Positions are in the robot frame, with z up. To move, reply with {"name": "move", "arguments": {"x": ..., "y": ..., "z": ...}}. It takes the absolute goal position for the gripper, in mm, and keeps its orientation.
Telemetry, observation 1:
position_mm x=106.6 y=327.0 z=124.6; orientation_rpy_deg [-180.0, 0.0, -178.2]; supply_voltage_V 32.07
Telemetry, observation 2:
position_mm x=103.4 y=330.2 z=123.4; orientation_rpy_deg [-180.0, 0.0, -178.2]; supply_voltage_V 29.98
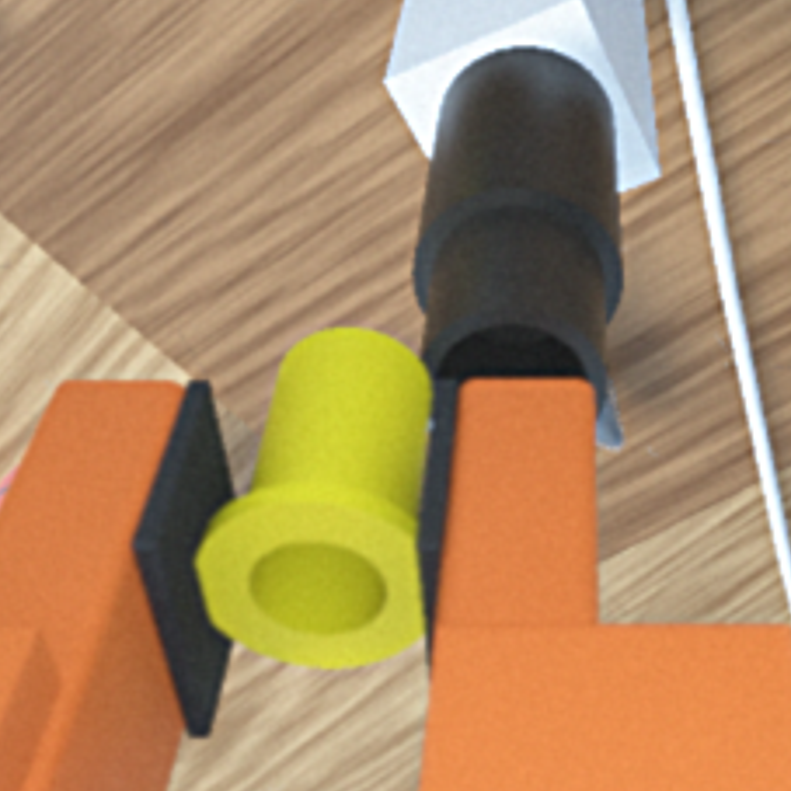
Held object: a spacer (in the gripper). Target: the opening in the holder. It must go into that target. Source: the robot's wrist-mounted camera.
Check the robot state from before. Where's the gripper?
x=103.4 y=330.2 z=123.4
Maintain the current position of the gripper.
{"name": "move", "arguments": {"x": 103.4, "y": 330.2, "z": 123.4}}
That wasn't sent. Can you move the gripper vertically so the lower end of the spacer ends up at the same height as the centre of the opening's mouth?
{"name": "move", "arguments": {"x": 103.4, "y": 330.2, "z": 120.5}}
